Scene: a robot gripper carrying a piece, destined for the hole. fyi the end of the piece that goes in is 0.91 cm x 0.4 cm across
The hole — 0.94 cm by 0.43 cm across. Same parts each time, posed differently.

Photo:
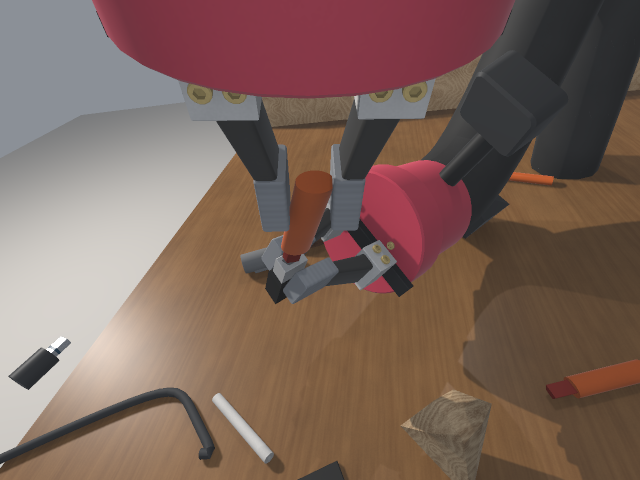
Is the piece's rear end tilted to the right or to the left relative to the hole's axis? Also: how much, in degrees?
Left, 1°
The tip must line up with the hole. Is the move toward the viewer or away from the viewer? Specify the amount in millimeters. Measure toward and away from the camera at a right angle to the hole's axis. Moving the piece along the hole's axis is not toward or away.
0 mm
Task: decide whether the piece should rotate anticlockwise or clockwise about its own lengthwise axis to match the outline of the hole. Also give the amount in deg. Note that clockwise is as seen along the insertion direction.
Anticlockwise, 23°
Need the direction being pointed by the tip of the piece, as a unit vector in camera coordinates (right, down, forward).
[-0.19, 0.45, 0.87]
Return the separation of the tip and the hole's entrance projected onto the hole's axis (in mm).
0 mm

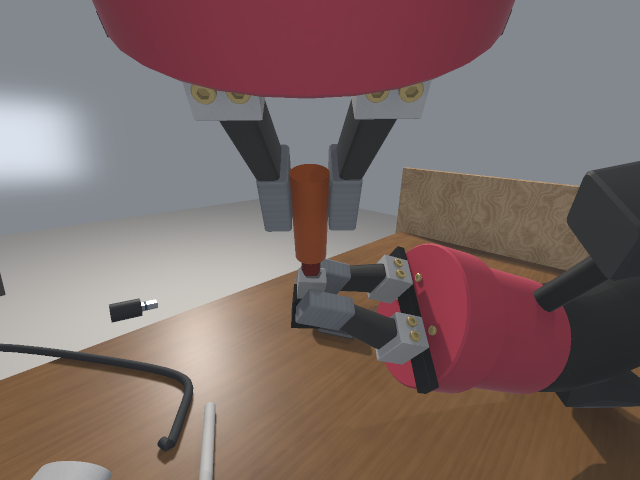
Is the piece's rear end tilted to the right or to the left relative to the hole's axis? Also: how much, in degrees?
Left, 5°
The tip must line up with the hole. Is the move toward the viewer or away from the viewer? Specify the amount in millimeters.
Away, 2 mm
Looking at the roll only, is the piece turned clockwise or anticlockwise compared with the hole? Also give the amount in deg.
0°
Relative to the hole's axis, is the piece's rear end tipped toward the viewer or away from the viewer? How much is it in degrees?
Toward, 4°
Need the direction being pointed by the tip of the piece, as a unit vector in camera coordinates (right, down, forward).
[-0.01, 0.61, 0.80]
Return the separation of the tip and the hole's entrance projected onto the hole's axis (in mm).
4 mm

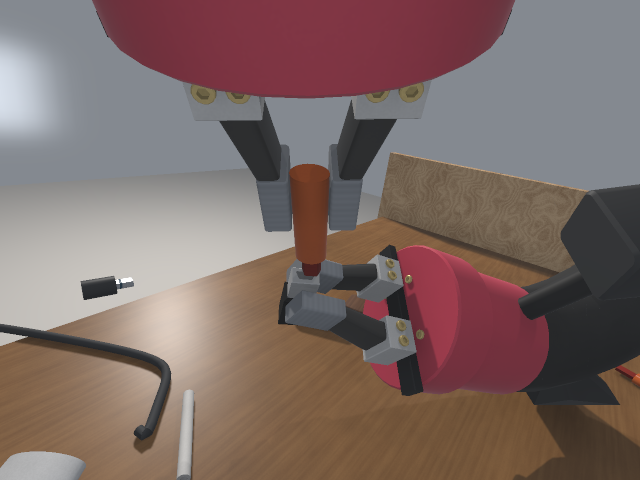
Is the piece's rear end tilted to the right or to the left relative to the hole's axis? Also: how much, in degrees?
Left, 11°
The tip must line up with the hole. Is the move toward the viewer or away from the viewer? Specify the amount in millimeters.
Toward, 2 mm
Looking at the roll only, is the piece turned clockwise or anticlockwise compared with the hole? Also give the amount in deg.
Clockwise, 6°
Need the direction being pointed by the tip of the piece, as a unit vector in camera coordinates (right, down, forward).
[-0.01, 0.61, 0.80]
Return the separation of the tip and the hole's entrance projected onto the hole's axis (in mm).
1 mm

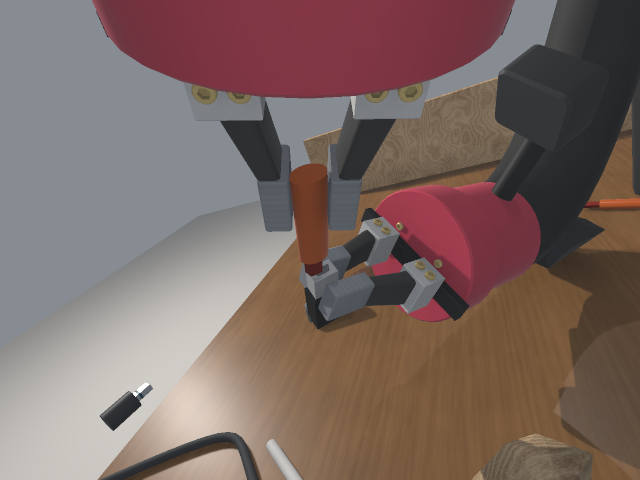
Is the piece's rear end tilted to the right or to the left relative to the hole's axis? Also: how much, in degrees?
Right, 1°
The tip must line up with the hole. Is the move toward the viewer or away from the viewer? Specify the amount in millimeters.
Away, 2 mm
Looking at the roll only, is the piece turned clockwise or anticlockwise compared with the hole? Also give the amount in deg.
Clockwise, 5°
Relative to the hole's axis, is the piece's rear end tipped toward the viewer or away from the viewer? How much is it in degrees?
Toward, 4°
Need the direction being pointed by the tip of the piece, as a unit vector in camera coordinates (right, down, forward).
[0.03, 0.59, 0.81]
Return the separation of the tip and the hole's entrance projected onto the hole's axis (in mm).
2 mm
